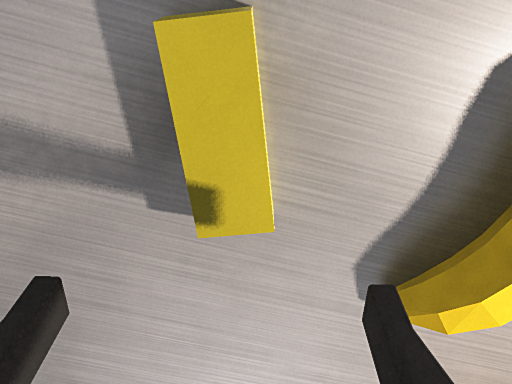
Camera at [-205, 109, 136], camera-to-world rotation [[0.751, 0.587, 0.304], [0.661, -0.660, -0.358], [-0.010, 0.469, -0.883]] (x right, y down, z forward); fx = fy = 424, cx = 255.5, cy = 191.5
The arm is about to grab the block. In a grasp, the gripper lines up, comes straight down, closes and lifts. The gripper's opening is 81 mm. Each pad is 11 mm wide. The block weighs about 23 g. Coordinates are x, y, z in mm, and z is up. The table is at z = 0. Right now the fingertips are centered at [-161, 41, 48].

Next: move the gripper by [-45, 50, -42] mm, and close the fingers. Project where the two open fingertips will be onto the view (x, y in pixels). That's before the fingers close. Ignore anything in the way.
[73, 13] and [357, 21]

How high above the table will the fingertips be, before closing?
5 mm

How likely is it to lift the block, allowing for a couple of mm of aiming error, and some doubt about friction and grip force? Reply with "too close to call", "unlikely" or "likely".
likely
